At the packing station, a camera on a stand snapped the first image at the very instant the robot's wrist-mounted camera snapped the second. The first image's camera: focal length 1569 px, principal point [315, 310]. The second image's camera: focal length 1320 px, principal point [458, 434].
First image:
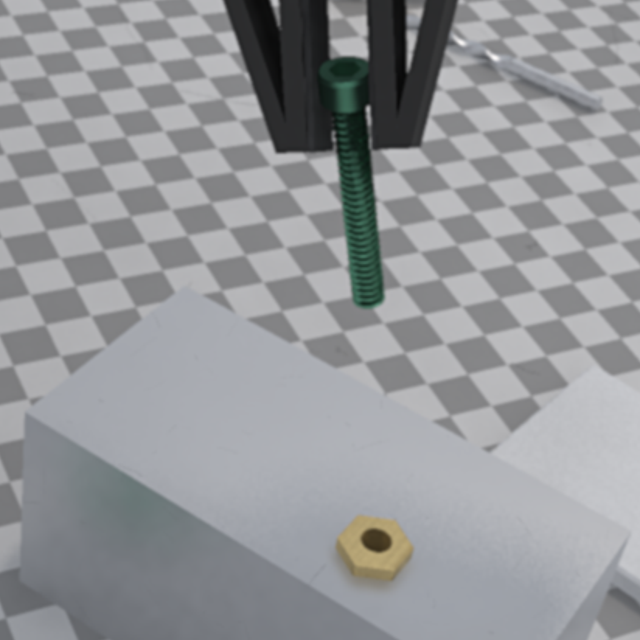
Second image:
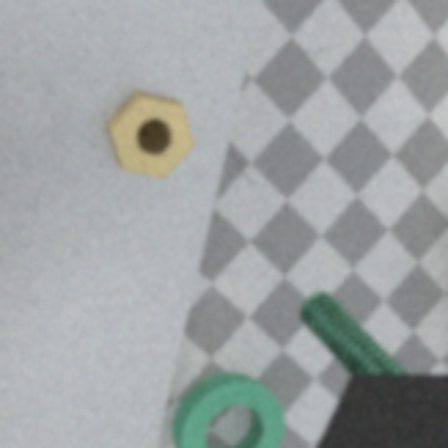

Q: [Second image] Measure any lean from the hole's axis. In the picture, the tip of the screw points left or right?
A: left
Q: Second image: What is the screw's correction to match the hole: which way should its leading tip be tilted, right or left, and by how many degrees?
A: Right, 3 degrees
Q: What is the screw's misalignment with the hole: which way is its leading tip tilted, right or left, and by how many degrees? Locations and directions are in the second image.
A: Left, 3 degrees
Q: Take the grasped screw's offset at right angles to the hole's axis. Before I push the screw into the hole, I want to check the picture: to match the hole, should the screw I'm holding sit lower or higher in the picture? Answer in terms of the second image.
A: higher
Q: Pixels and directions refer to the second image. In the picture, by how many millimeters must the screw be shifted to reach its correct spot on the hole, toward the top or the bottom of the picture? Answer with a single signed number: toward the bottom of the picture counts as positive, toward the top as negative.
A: -7.8 mm
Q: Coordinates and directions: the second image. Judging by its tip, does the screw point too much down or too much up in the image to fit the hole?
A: up
